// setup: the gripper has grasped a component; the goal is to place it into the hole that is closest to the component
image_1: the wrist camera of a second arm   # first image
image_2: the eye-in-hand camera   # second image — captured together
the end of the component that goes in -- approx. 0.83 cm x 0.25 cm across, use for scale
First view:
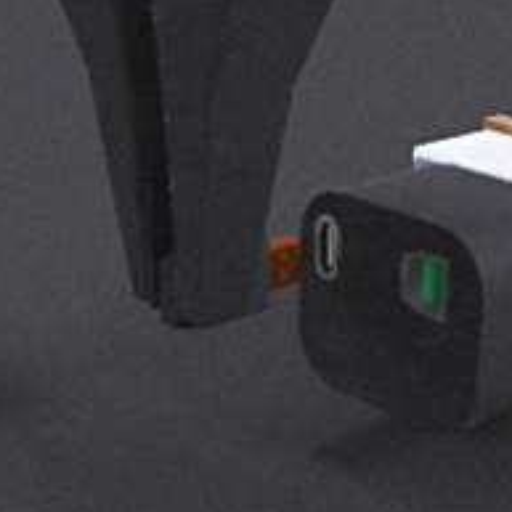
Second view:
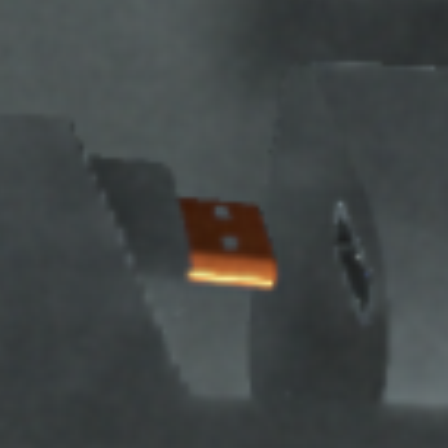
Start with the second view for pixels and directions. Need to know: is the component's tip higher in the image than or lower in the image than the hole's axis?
higher
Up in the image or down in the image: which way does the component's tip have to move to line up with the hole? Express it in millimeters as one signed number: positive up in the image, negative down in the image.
-1.0
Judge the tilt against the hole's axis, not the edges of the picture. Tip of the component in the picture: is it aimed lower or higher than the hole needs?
lower
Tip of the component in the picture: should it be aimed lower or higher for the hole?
higher
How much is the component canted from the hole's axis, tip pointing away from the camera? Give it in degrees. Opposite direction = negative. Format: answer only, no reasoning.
+1.3
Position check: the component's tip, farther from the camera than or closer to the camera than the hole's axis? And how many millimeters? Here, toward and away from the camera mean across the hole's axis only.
0.2 mm farther
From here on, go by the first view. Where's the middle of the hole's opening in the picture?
(326, 247)
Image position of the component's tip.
(294, 259)
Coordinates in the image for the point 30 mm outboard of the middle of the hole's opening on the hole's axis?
(184, 289)
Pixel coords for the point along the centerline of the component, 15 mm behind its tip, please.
(220, 279)
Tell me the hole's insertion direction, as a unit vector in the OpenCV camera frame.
[0.79, -0.25, 0.57]
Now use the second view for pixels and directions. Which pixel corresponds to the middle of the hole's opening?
(352, 262)
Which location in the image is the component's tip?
(265, 245)
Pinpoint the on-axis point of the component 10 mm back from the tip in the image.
(138, 233)
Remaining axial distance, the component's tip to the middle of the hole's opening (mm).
6.7 mm
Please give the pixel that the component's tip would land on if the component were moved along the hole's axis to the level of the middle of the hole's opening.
(350, 248)
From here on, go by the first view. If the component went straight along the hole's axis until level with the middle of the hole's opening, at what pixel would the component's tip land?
(323, 250)
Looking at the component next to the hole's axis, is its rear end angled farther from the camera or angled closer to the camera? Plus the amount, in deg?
3.1 degrees farther
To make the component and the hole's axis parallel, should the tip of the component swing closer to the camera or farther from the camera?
farther
